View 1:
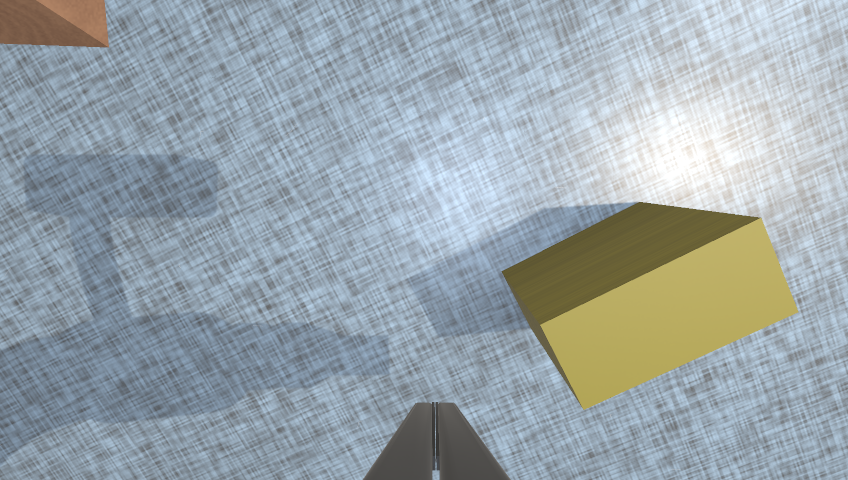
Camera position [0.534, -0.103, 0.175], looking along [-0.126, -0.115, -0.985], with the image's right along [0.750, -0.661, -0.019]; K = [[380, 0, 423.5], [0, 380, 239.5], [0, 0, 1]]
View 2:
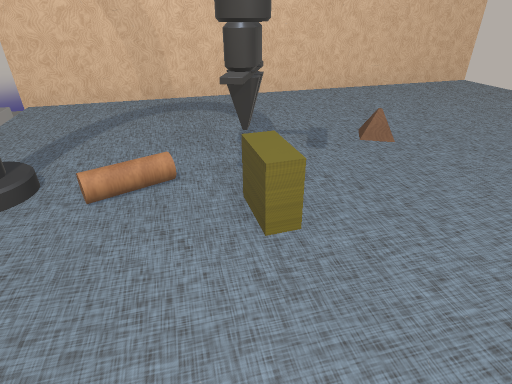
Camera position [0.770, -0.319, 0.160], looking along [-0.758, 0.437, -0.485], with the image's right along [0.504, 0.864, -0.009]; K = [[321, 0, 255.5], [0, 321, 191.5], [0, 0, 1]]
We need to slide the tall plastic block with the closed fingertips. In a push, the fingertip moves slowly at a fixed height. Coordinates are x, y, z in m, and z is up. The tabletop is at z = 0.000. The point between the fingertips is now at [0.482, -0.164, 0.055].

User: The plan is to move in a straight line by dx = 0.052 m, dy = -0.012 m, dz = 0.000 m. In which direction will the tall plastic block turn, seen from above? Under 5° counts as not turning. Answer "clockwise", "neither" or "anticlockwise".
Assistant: neither

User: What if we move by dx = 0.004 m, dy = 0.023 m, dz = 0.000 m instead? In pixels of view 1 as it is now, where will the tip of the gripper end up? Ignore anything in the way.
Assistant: [398, 354]

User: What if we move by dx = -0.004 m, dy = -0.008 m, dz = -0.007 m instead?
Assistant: [441, 418]

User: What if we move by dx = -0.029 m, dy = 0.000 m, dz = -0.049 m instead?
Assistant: [388, 382]

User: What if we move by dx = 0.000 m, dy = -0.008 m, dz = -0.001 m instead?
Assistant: [450, 421]

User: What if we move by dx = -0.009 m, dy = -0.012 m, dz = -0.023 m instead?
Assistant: [438, 407]

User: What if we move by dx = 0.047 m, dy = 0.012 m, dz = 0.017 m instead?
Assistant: [532, 316]

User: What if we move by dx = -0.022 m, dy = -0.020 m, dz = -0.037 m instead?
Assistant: [425, 417]

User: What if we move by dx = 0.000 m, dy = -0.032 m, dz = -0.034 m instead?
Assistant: [481, 410]
